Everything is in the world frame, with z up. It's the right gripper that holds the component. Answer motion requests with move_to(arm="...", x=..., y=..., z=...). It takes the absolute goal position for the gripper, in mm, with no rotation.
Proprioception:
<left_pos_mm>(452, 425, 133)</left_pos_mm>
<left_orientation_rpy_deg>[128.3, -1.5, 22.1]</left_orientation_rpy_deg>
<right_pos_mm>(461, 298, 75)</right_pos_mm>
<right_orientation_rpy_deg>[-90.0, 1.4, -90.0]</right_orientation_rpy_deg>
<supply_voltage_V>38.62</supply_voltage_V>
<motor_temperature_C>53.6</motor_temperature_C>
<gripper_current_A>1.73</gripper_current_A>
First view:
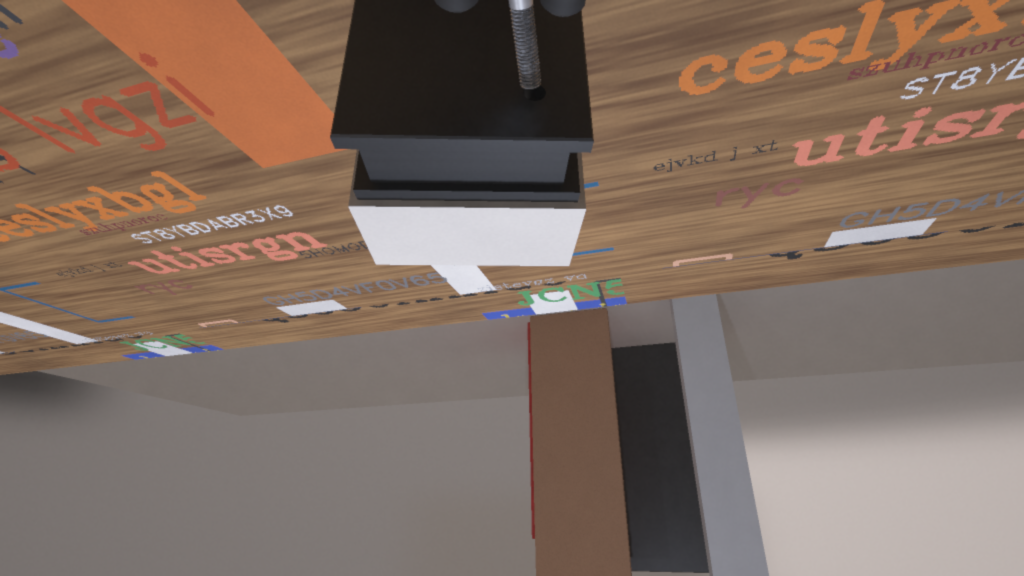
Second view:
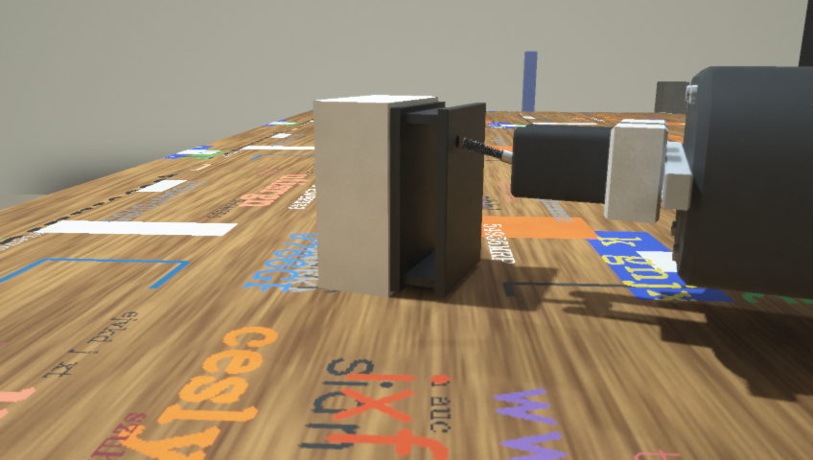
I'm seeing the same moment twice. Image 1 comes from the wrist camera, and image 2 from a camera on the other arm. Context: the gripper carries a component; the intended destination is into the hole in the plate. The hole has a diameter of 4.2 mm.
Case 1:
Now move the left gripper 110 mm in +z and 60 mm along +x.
move_to(arm="left", x=512, y=425, z=243)
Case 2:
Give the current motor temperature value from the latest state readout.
53.6 C
